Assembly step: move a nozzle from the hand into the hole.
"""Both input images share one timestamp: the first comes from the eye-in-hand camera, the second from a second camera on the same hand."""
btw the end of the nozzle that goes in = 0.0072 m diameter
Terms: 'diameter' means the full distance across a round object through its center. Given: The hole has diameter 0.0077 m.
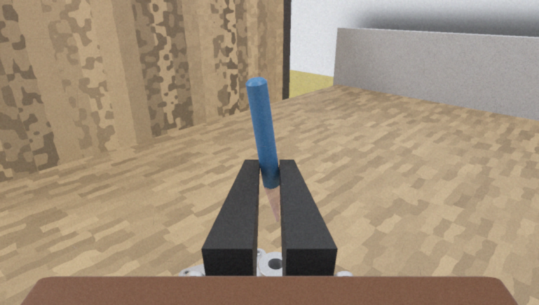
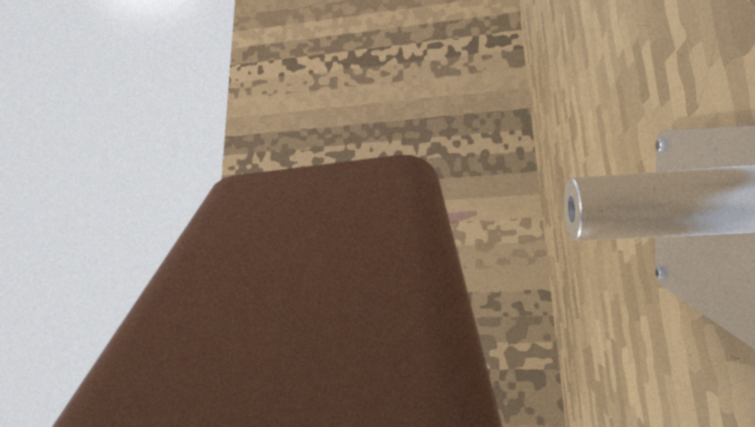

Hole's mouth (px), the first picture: [275, 263]
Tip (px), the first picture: [277, 220]
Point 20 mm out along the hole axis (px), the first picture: [276, 230]
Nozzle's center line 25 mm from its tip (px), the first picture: [270, 175]
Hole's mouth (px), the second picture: [571, 209]
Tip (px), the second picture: [476, 212]
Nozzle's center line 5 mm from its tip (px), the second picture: [458, 216]
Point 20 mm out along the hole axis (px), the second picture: [496, 213]
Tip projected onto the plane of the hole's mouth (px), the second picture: [571, 207]
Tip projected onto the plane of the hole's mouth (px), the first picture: [277, 263]
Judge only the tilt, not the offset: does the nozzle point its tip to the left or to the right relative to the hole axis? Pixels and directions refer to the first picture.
Right
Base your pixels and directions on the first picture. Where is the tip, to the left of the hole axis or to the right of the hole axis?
Right
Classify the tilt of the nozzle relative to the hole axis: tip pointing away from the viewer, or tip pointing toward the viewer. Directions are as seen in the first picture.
Away
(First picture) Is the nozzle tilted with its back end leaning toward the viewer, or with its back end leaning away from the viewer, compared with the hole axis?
Toward
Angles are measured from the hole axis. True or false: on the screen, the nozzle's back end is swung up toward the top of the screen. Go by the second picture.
False
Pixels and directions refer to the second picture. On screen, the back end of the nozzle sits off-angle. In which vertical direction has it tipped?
Down
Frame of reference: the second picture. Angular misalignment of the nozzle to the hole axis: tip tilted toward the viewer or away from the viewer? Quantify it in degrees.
1° away
